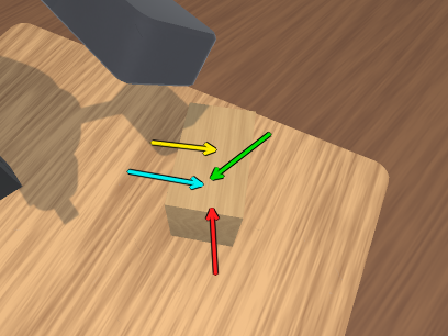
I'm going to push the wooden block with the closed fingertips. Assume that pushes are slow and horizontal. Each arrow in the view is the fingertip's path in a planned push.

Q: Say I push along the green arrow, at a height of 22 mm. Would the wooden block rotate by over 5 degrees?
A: Yes.
